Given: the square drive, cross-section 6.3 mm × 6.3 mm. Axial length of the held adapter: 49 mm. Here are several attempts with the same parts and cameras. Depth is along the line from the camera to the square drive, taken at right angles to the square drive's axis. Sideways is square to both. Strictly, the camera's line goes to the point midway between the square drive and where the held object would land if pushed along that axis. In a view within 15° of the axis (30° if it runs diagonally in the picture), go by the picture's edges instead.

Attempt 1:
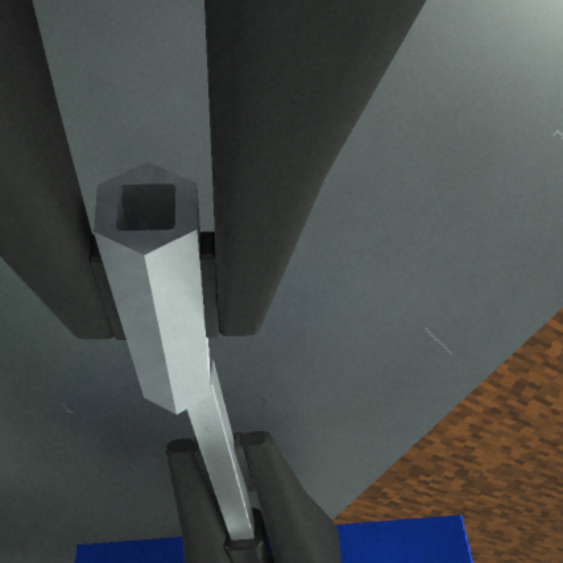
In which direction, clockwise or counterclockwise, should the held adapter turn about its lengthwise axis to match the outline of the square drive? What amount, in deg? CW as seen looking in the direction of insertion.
0 degrees
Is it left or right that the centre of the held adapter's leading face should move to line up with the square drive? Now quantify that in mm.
Right, 4 mm
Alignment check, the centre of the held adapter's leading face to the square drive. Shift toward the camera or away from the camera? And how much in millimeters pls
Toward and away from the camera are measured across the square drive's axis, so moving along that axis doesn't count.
Away, 1 mm
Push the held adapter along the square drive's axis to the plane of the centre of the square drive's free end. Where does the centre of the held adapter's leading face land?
(178, 384)

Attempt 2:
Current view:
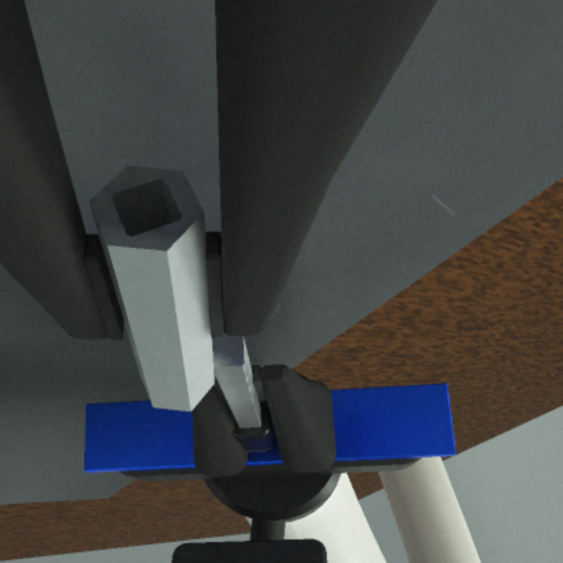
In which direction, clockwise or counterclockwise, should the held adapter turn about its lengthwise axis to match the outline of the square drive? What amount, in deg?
Clockwise, 22 degrees
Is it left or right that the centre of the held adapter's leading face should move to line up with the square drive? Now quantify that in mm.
Right, 11 mm
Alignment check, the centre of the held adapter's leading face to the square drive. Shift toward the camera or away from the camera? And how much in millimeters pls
Away, 1 mm
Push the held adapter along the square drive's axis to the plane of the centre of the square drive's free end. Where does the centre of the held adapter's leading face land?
(179, 382)

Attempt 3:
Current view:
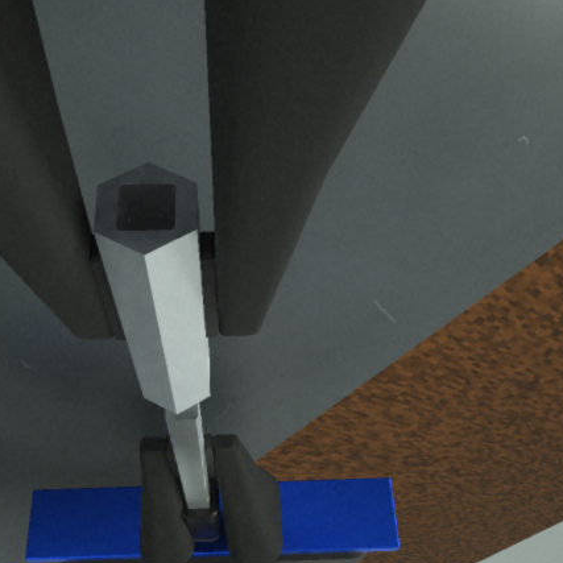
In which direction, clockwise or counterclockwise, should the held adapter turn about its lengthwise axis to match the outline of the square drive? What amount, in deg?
0 degrees
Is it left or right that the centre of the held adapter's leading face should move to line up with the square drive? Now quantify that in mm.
0 mm
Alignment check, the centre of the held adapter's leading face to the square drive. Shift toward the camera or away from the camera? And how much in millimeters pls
0 mm
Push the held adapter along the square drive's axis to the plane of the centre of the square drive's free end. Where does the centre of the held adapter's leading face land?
(181, 404)

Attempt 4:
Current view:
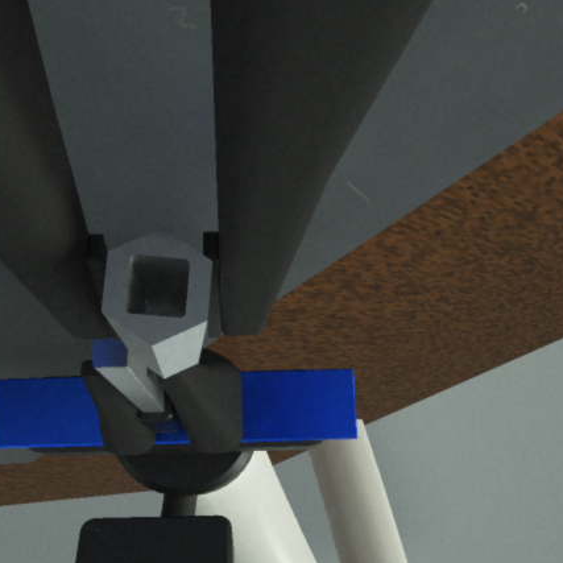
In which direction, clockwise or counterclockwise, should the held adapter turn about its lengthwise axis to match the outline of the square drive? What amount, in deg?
Counterclockwise, 6 degrees
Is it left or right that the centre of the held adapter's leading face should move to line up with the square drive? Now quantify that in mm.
Left, 11 mm
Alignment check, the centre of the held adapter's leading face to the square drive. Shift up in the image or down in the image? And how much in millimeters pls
Down, 1 mm
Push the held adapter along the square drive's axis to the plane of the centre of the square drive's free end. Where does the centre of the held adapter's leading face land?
(168, 343)

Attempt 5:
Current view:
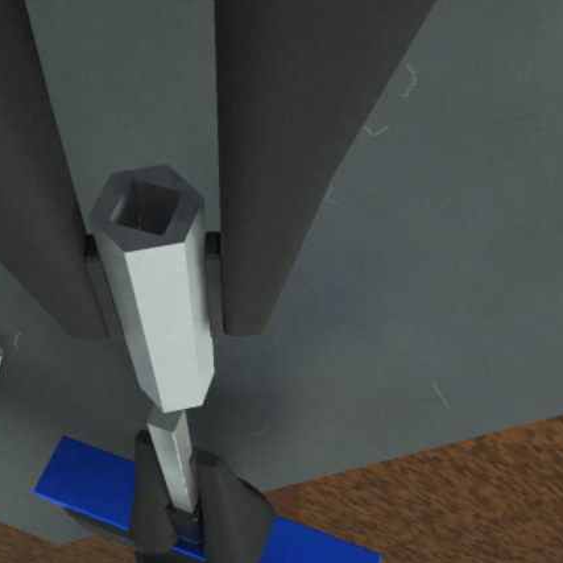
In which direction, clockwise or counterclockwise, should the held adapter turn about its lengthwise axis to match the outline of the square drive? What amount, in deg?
Clockwise, 3 degrees
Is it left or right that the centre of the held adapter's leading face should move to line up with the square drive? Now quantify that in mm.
Left, 4 mm
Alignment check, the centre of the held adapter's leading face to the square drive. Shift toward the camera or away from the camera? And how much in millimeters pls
Away, 3 mm
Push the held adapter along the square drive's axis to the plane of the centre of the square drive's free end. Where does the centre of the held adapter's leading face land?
(185, 424)

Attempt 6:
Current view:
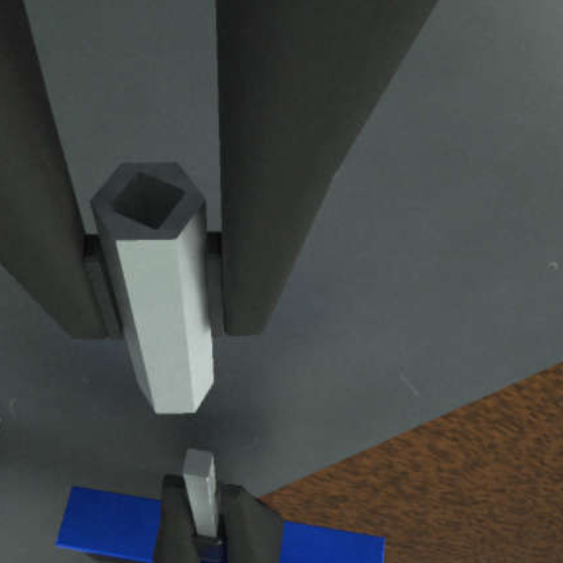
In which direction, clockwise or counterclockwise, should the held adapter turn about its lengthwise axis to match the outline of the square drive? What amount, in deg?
Counterclockwise, 19 degrees
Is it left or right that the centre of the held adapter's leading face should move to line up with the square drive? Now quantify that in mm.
Right, 2 mm
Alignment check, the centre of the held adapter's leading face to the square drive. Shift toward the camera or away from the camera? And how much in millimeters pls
Toward, 1 mm
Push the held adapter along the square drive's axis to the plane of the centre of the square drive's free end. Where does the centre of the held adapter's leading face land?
(190, 459)
